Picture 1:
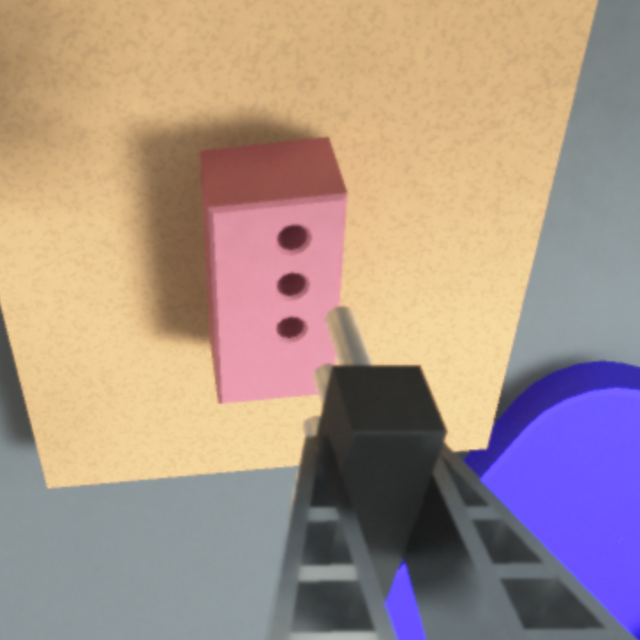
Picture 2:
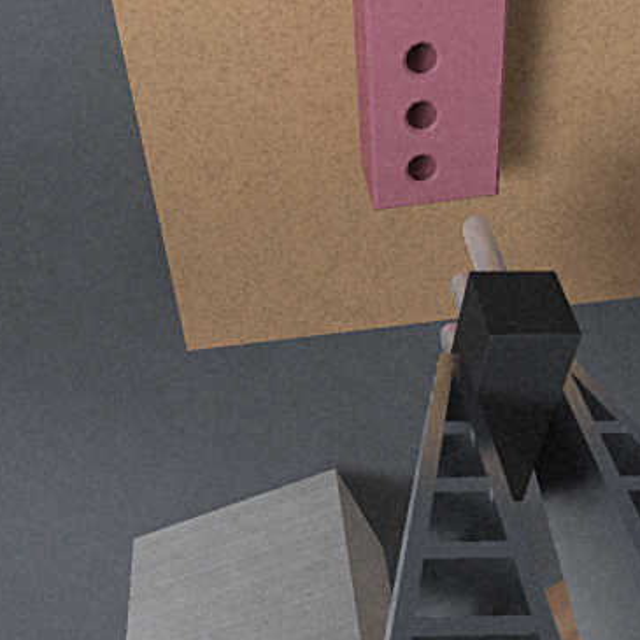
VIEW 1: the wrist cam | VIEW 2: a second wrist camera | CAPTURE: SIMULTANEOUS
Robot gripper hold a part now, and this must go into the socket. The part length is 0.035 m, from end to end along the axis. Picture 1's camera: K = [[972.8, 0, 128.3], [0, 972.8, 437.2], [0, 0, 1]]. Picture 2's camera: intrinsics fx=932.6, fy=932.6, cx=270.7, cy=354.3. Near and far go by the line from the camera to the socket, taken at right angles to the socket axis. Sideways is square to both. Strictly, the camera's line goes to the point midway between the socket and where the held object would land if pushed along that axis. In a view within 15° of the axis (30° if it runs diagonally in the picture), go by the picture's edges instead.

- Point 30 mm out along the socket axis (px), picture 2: (452, 190)
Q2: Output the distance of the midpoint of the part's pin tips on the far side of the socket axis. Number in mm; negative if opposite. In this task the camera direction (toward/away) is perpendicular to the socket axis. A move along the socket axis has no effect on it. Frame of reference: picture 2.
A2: 12.1
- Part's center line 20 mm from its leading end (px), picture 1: (351, 454)
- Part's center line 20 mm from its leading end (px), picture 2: (487, 359)
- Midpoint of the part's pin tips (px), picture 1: (326, 374)
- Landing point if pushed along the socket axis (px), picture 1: (292, 236)
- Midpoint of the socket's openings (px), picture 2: (422, 116)
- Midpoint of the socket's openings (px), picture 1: (291, 286)
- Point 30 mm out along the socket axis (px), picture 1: (314, 385)
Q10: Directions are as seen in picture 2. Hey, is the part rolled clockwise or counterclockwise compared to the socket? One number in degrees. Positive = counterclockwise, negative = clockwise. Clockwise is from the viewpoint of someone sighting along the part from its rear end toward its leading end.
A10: -8
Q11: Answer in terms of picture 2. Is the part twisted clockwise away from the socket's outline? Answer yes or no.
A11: Yes
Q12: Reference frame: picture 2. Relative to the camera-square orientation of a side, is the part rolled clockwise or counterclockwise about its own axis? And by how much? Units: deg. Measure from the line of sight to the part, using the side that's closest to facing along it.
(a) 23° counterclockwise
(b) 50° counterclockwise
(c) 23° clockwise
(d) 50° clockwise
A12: c
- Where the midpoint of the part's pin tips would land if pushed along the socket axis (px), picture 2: (422, 172)
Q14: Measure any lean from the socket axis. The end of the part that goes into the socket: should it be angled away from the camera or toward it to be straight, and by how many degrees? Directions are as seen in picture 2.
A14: Away from the camera, 3°
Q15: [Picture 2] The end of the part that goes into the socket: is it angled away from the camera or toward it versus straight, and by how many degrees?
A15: Toward the camera, 3°
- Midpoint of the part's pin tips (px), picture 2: (463, 282)
